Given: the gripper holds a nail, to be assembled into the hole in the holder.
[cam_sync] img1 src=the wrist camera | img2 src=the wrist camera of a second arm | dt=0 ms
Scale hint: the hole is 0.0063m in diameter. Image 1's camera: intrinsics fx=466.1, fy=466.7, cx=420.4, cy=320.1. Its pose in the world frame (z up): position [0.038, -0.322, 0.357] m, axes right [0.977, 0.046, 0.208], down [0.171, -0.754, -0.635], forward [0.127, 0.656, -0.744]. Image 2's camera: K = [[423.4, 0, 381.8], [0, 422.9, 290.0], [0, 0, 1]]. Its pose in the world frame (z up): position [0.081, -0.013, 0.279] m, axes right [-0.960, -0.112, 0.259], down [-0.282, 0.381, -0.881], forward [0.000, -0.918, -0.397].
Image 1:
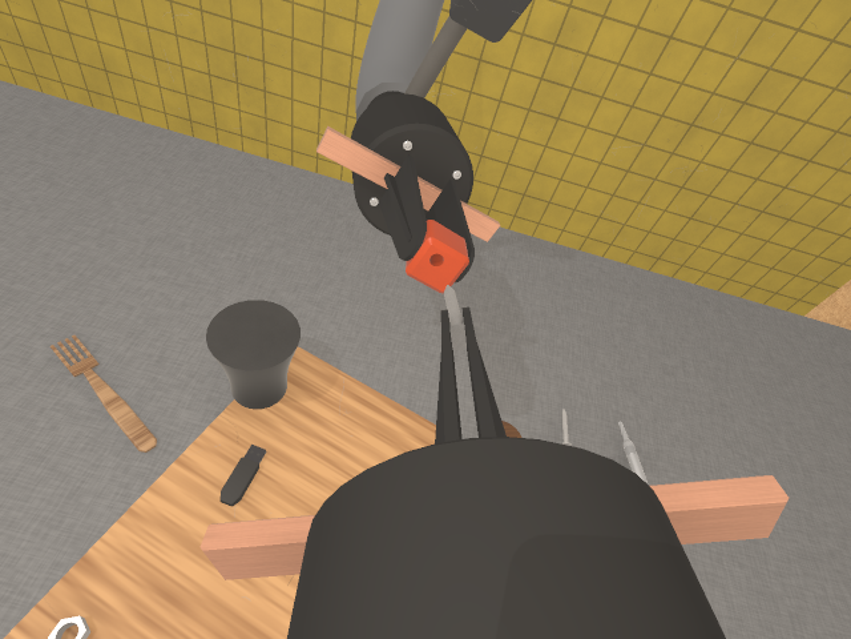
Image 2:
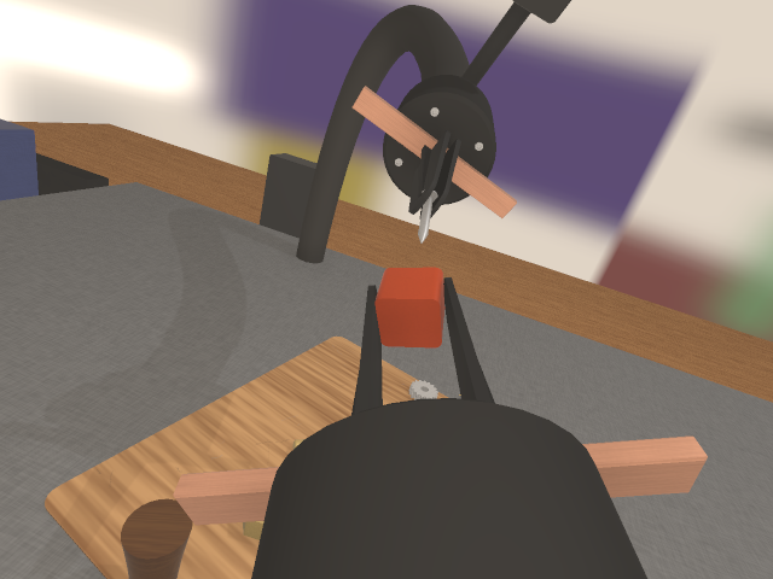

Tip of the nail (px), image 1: (447, 285)
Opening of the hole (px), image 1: (436, 260)
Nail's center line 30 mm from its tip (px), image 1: (456, 324)
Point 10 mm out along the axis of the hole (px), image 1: (437, 271)
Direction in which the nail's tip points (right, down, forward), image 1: [-0.05, -0.51, 0.86]
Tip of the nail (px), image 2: (421, 242)
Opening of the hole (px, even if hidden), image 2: (421, 280)
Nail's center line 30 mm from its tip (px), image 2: (427, 207)
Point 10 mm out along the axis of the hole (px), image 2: (424, 266)
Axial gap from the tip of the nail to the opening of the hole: 24.2 mm
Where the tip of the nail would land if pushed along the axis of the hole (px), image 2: (415, 273)
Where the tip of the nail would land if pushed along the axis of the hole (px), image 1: (444, 257)
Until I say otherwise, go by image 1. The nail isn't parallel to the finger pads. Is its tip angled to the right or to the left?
Left
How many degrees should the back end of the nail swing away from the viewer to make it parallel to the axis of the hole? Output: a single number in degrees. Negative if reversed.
4
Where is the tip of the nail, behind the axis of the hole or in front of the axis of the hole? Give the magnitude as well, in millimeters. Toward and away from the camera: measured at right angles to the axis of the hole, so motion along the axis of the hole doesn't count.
In front, 1.1 mm
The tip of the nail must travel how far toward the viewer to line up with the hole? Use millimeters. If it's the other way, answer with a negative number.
-1.1
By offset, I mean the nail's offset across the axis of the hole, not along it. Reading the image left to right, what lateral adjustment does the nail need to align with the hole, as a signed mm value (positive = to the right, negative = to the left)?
-3.6 mm
